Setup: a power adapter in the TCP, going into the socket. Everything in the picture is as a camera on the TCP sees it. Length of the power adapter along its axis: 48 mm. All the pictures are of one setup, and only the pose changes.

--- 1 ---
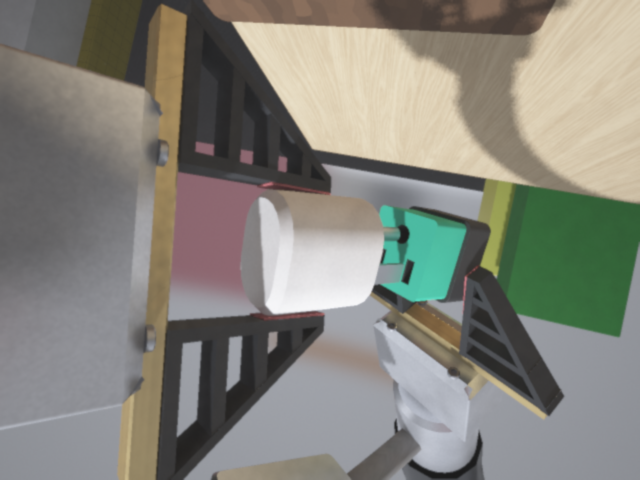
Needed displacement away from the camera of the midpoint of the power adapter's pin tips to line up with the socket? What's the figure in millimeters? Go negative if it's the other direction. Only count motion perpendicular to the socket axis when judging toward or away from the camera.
0
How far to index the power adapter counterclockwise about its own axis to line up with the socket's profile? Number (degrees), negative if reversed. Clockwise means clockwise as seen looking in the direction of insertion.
2
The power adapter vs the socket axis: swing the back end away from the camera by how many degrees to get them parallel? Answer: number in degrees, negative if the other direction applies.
-3
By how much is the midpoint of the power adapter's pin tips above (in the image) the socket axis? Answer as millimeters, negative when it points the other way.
0
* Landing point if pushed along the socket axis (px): (396, 251)
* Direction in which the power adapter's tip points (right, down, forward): [0.82, 0.01, 0.57]
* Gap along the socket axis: 3 mm

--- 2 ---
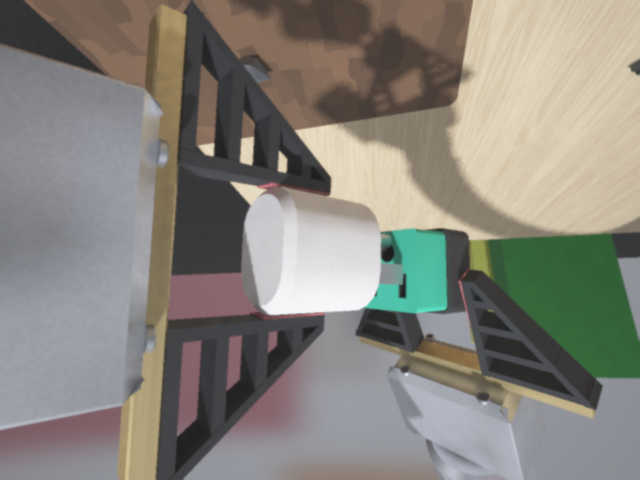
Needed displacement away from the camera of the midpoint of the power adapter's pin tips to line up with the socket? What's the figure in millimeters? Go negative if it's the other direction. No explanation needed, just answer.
1
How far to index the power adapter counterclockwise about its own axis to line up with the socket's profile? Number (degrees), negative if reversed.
1
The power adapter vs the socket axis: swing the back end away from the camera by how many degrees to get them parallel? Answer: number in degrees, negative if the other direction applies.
0
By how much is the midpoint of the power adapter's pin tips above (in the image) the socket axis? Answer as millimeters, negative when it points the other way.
4
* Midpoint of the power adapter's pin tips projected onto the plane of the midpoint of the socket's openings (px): (389, 258)
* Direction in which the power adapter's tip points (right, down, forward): [0.78, 0.08, 0.62]
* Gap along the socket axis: 1 mm
